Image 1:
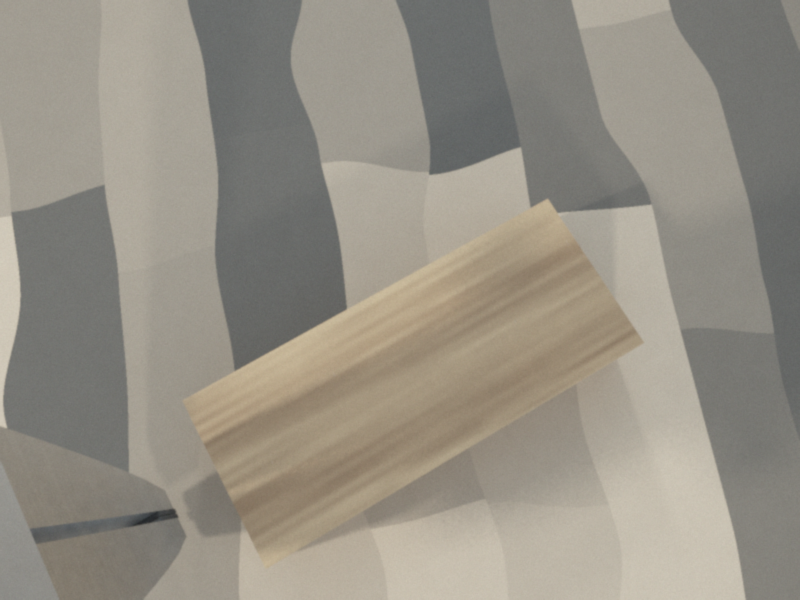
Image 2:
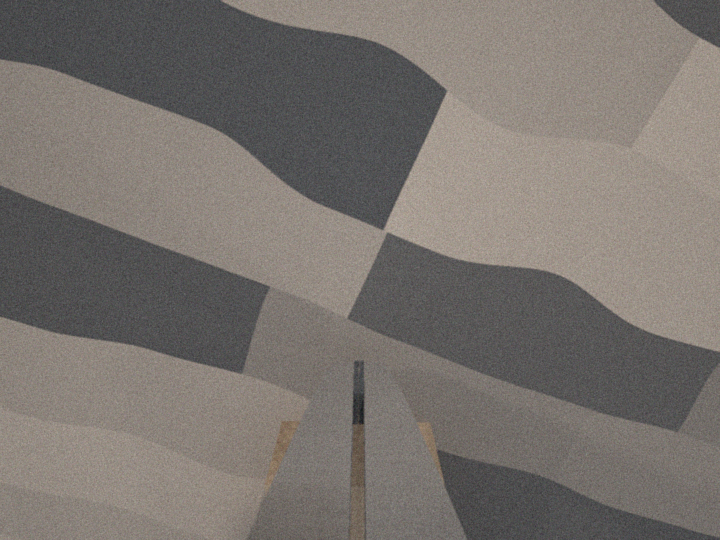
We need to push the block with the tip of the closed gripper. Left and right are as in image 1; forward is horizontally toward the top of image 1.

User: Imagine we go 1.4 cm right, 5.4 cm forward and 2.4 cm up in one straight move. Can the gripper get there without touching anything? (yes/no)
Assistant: no
